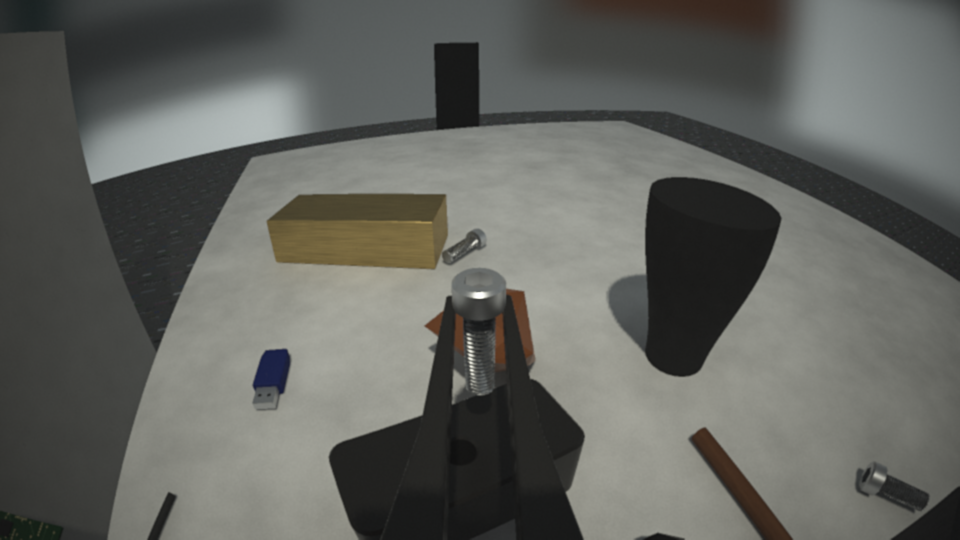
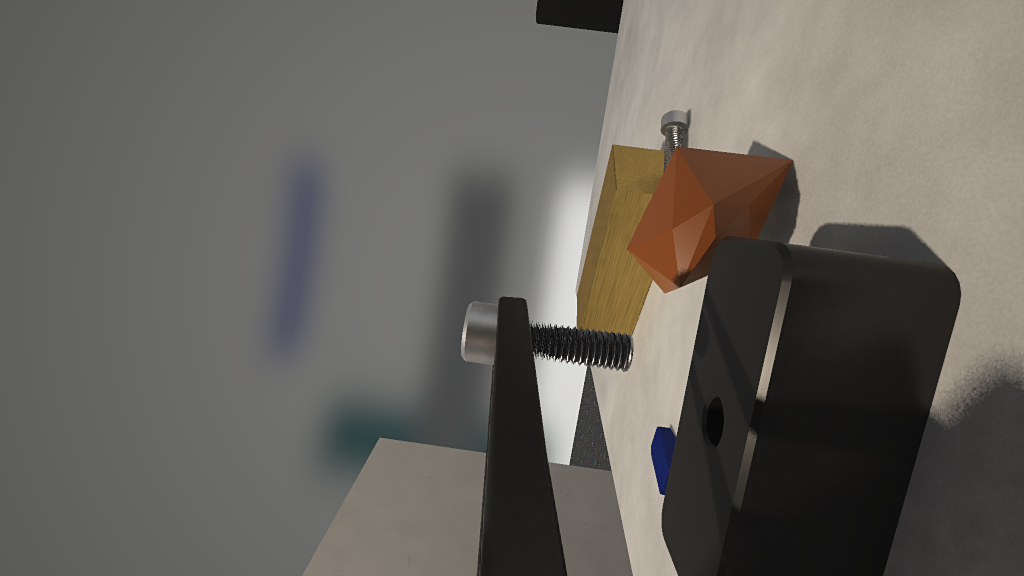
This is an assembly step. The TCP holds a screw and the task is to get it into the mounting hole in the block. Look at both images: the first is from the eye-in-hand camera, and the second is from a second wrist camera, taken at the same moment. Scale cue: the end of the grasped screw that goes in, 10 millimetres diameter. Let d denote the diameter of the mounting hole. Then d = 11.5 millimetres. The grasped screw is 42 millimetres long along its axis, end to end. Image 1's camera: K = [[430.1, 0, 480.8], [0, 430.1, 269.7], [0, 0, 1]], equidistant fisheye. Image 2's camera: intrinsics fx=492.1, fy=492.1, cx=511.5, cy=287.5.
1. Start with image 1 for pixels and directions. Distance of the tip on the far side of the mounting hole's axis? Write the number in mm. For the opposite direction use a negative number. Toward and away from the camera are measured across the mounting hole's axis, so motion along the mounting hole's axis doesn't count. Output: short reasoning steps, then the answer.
Image 1: tip at (479,385), mounting hole at (460,450)
Image 2: tip at (628,353), mounting hole at (712,420)
Let g be the gap along the axis, d the offset away from image 1's camera, and s the offset to the right in image 1
s ≈ 7.6 mm
In image 1 it looks 21.5 mm out along the axis: 0.59 g + 0.81 d - 0.03 s = 21.5
In image 2 it looks 20.3 mm out along the axis: 0.93 g + 0.26 d - 0.27 s = 20.3
Solving: g = 20.8 mm, d = 11.7 mm
Final answer: 11.7
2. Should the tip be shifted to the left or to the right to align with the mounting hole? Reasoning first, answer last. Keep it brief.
Tip at (479,385), mounting hole at (460,450)
Gap along the axis ≈ 20.8 mm
Pushed straight in, it lands at (480,424)
Its miss has a component of 21.2 px to the right
Scale that way ≈ 2.78 px/mm
Offset = 21.2 / 2.78 = 7.6 mm
Final answer: Left
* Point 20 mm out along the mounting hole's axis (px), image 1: (457,414)
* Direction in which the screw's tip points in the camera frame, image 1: [0.01, 0.86, 0.50]
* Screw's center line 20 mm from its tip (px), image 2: (550,342)
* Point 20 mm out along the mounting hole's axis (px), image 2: (629,409)
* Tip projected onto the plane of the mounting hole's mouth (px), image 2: (710,364)
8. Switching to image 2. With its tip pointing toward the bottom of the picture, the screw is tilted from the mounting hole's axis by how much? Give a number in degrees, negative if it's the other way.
0
